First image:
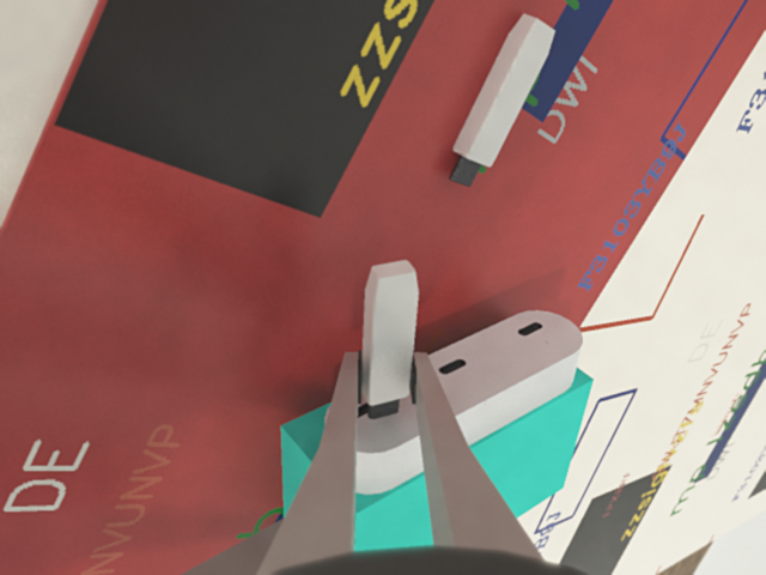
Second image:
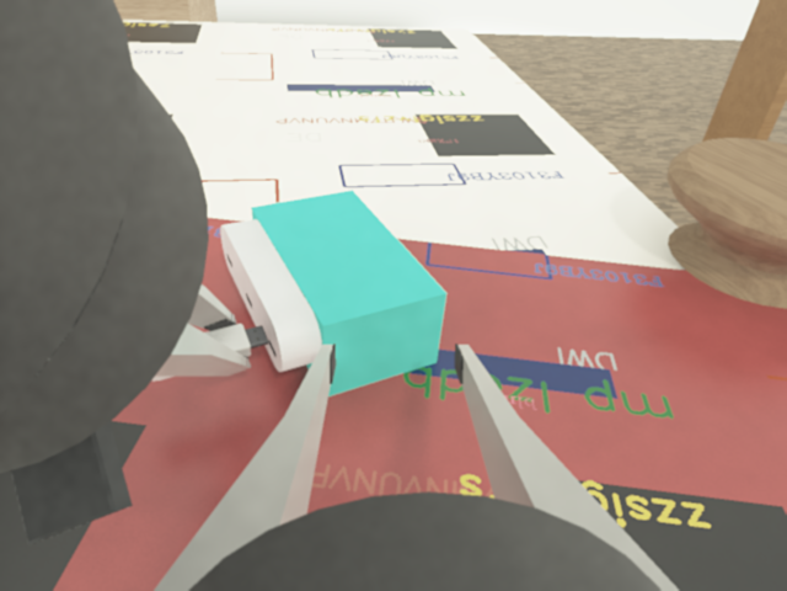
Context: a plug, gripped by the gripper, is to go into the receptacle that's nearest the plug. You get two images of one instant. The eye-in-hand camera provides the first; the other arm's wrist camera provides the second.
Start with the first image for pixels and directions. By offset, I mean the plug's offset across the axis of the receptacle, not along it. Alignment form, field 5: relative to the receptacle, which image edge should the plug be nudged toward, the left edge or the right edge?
Left edge
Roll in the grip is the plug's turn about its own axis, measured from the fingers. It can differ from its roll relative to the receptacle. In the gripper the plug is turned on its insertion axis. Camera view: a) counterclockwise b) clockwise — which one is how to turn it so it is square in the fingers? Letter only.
b
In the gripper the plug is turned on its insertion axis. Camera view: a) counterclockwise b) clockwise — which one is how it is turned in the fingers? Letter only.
a
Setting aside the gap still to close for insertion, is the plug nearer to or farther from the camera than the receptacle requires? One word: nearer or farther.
nearer
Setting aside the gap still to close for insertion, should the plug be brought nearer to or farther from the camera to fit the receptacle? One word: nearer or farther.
farther
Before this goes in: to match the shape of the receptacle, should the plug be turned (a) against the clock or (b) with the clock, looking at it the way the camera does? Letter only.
a
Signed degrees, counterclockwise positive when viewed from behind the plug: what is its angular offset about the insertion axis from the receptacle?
-14
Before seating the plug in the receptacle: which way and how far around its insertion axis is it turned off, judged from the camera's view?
clockwise 14°
